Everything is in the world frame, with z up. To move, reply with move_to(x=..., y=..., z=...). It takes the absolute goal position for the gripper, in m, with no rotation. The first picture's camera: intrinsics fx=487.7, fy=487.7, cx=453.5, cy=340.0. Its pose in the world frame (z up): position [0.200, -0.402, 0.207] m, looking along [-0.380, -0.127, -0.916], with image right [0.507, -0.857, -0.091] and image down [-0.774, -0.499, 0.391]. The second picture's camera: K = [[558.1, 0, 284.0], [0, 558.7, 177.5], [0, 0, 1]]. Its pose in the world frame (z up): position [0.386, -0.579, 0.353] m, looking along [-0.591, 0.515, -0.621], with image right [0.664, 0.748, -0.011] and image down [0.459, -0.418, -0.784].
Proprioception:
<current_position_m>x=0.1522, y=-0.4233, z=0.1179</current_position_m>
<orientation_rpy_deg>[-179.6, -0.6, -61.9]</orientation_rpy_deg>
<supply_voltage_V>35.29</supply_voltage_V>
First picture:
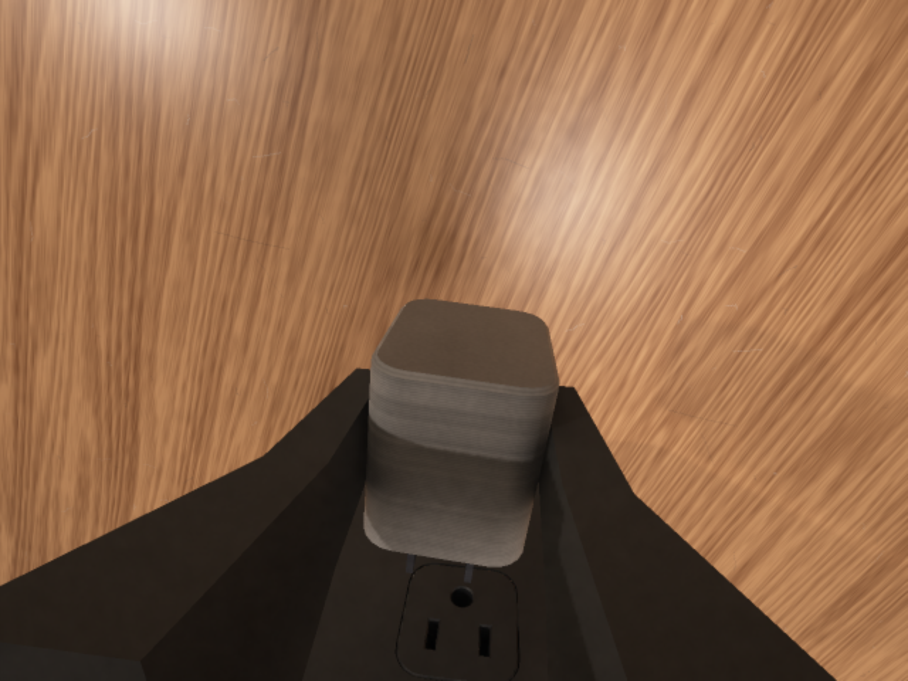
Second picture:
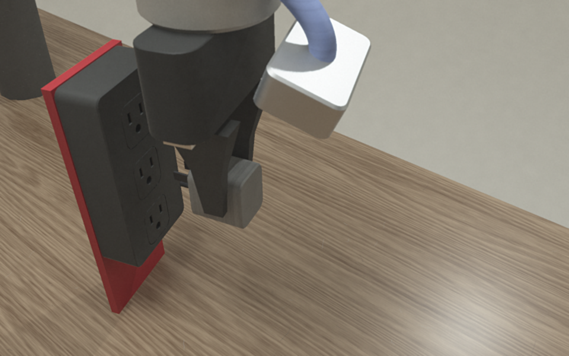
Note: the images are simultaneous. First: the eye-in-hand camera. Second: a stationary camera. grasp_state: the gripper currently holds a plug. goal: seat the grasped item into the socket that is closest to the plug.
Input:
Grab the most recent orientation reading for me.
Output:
[-179.6, -0.6, -61.9]
